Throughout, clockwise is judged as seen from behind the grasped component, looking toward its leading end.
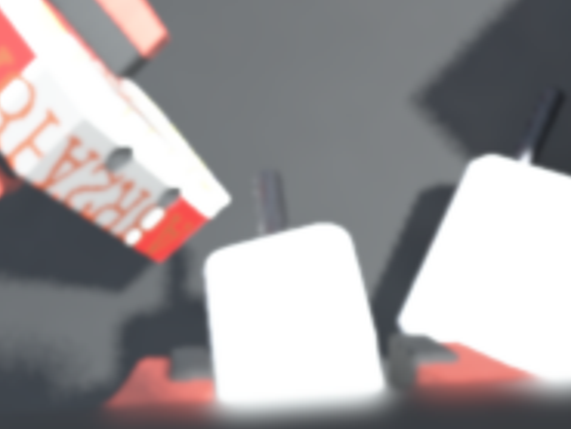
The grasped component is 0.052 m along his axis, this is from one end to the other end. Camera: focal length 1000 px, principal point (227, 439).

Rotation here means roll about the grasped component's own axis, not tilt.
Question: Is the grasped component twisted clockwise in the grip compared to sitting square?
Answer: No
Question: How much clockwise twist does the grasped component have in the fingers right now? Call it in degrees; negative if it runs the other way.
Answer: -15.0
